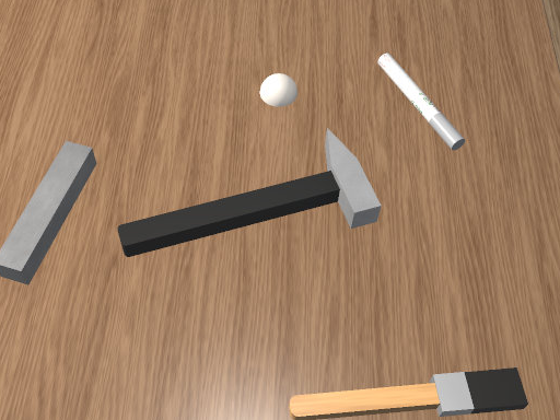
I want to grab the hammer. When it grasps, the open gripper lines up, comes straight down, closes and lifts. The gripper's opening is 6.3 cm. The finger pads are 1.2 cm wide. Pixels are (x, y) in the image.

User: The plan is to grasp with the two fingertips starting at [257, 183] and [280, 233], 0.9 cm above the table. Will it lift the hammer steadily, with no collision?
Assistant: No.
